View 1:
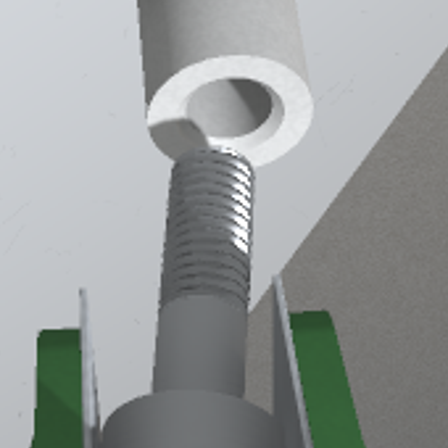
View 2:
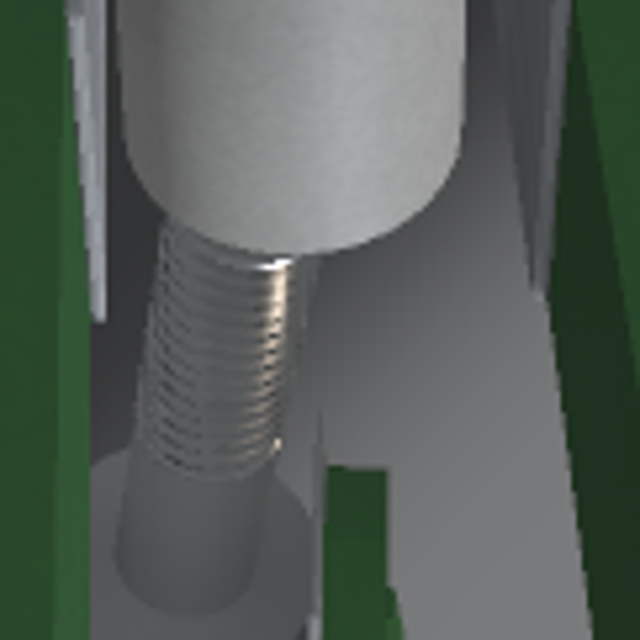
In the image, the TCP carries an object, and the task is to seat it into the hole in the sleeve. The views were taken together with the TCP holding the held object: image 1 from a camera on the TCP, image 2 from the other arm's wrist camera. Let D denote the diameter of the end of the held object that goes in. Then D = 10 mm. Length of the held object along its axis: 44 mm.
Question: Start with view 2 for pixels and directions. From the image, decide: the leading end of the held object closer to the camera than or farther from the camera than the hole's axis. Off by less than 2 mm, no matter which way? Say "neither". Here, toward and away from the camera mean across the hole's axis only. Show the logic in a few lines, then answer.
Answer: View 2: tip at [249, 200], hole at [292, 122]
View 1: tip at [212, 172], hole at [230, 116]
Let g be the gap along the axis, d the offset away from view 2's camera, and s the offset to the right in view 2
s ≈ -2.7 mm
In view 2 it looks 4.7 mm out along the axis: 0.67 g - 0.74 d - 0.01 s = 4.7
In view 1 it looks 6.1 mm out along the axis: 0.73 g + 0.68 d + 0.1 s = 6.1
Solving: g = 7.9 mm, d = 0.9 mm
Answer: neither

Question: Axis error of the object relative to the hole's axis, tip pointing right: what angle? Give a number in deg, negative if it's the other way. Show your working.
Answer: Tip at [249, 200]
30 mm back along its center line: [195, 496]
If it were straight, that would be at [256, 494]
The difference has a component of 61.2 px left
At about 14.94 px/mm, that's 61.2 / 14.94 = 4.1 mm
Its tail end leans asin(4.1 / 30) = 8° that way, so its tip points right
Answer: +8

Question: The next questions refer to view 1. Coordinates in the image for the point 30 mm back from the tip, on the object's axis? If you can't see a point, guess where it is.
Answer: [198, 387]

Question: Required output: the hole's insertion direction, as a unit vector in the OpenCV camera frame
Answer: [-0.07, -0.83, 0.56]

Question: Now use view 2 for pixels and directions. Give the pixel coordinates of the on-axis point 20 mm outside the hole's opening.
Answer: [295, 336]

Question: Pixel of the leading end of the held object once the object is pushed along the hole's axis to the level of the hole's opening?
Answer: [246, 111]

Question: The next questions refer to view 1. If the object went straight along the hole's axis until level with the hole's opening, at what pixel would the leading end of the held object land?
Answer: [207, 122]

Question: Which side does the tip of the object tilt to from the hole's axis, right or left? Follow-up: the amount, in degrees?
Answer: Right, 8°
